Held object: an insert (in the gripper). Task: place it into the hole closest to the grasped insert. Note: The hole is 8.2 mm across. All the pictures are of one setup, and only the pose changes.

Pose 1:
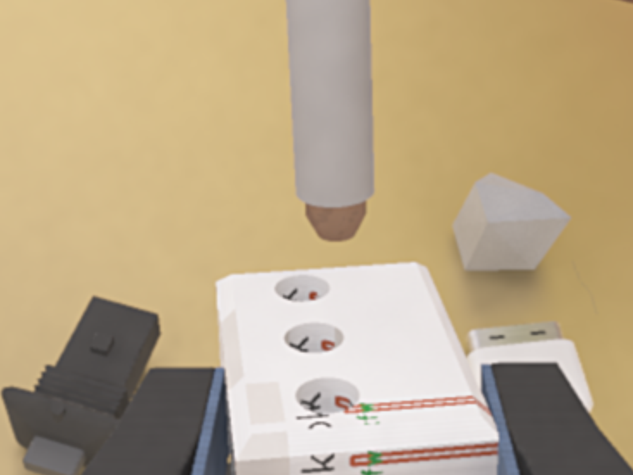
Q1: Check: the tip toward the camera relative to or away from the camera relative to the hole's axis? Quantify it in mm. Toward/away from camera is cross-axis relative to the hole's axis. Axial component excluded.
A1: 0.4 mm away

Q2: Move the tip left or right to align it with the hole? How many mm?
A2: 1.3 mm left

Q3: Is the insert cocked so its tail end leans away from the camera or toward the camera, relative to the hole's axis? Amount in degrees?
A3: 1° away
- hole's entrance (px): (327, 395)
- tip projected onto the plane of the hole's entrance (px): (337, 393)
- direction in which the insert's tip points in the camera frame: [0.04, 0.91, 0.41]

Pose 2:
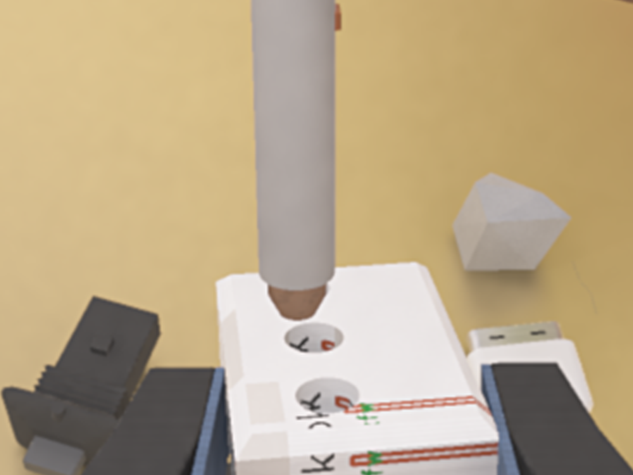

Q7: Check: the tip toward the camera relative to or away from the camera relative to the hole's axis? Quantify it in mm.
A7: 0.5 mm away

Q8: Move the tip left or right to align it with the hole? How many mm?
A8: 3.5 mm right

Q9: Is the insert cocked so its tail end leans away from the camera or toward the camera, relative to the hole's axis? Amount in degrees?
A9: 1° away
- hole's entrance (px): (327, 395)
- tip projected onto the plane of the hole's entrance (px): (299, 393)
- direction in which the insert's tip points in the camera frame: [0.01, 0.91, 0.41]

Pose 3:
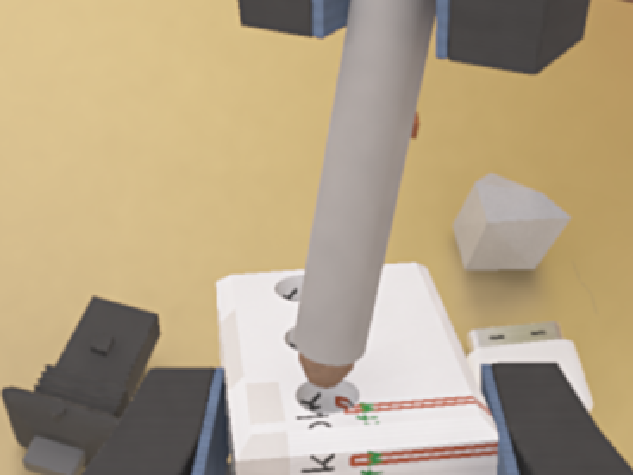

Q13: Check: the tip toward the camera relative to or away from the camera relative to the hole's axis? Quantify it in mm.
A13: 2.5 mm away

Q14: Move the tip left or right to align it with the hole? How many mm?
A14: 0.5 mm right

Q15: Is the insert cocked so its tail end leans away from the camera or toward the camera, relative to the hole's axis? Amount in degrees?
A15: 6° toward
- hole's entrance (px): (327, 395)
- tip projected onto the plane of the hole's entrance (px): (323, 384)
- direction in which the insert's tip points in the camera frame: [-0.14, 0.85, 0.51]

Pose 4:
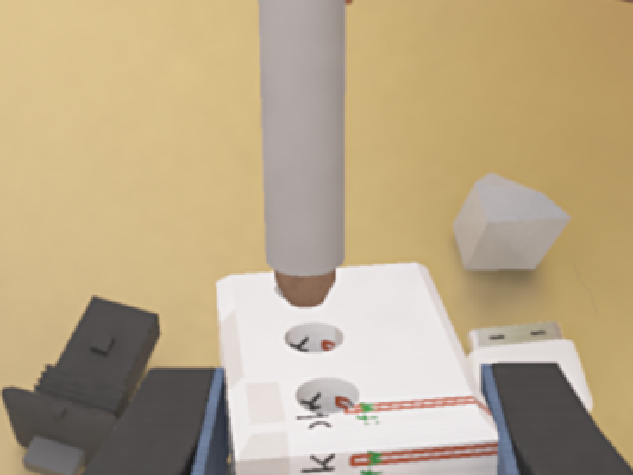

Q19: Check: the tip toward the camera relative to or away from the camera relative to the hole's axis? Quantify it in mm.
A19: 3.7 mm toward

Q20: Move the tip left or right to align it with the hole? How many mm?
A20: 2.5 mm right

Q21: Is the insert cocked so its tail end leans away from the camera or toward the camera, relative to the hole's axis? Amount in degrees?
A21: 0°
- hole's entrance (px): (327, 395)
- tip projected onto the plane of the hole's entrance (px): (307, 412)
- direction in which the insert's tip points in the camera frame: [0.01, 0.91, 0.42]

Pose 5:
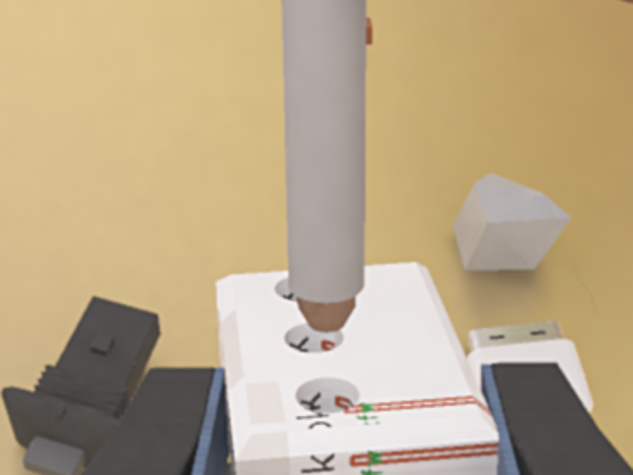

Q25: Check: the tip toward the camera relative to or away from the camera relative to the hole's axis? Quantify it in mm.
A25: 0.0 mm

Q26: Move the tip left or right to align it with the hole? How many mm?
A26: 0.0 mm

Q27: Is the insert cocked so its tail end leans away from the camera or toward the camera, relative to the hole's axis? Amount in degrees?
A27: 0°
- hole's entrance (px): (327, 395)
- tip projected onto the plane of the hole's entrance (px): (327, 395)
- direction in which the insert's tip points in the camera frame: [0.01, 0.91, 0.42]

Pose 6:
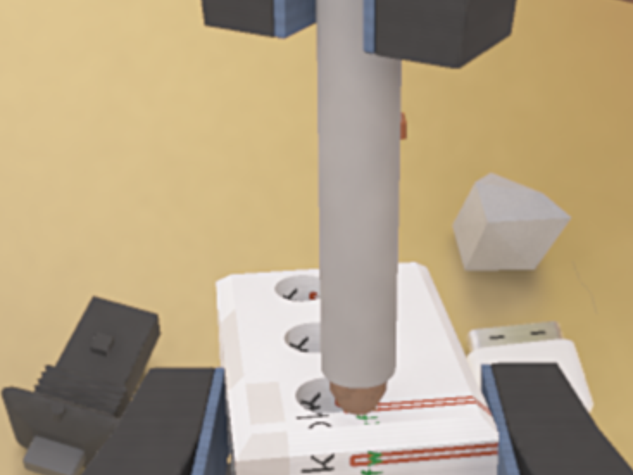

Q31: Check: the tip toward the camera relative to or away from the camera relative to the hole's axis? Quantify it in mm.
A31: 2.4 mm toward

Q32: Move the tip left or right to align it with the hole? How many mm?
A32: 3.8 mm left

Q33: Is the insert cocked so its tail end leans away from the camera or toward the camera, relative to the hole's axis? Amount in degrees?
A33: 0°
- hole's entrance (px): (327, 395)
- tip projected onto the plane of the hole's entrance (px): (358, 405)
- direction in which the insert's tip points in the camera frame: [0.01, 0.91, 0.42]

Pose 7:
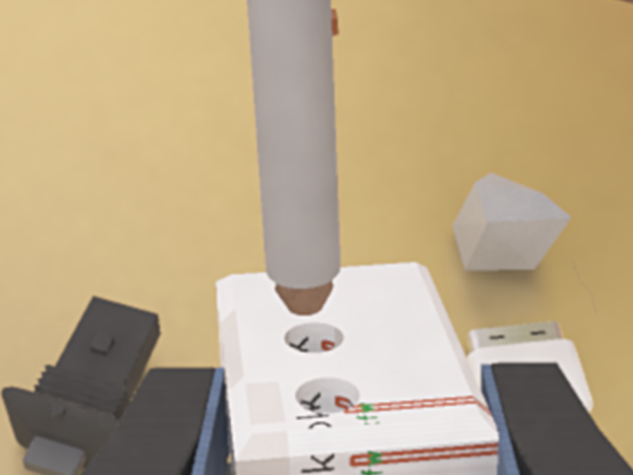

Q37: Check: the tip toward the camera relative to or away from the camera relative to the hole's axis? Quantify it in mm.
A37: 3.2 mm away

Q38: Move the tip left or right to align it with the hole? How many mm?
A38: 2.6 mm right

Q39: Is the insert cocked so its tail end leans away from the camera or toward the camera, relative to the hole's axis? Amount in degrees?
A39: 3° toward
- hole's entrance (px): (327, 395)
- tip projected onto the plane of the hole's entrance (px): (306, 381)
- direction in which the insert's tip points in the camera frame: [0.04, 0.88, 0.47]

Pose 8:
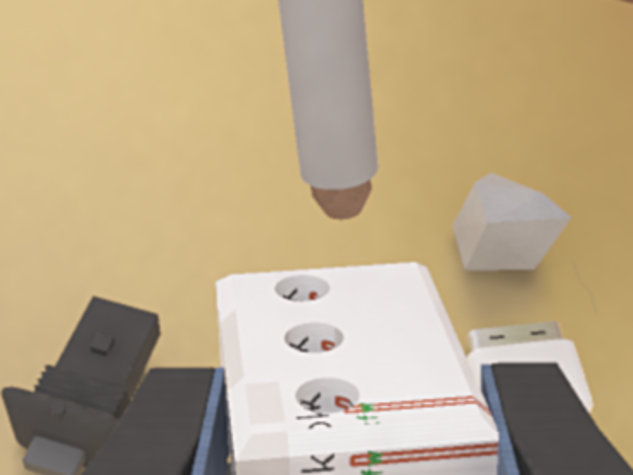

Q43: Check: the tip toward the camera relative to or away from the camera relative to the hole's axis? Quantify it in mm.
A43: 3.0 mm away

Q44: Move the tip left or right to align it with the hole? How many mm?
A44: 2.1 mm left

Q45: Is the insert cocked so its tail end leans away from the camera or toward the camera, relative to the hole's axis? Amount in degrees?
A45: 5° toward
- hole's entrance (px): (327, 395)
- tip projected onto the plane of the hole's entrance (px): (344, 381)
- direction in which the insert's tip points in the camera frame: [0.11, 0.86, 0.50]
